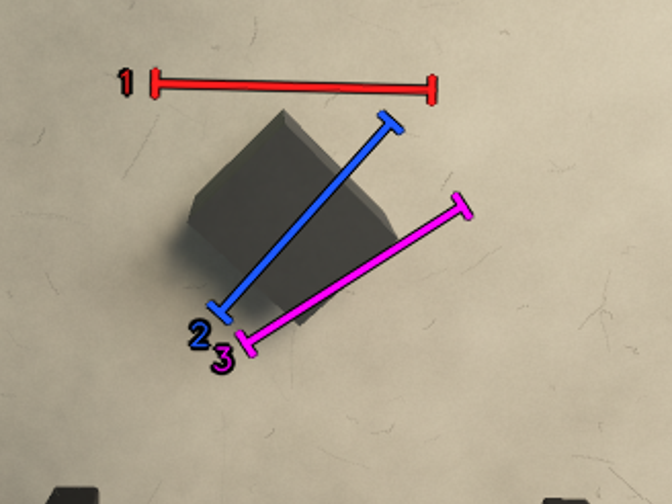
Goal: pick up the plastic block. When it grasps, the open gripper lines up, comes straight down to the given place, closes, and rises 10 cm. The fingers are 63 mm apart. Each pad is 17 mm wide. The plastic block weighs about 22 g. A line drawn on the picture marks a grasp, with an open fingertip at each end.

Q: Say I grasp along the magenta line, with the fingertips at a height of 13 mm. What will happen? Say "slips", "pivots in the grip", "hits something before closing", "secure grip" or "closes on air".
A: secure grip
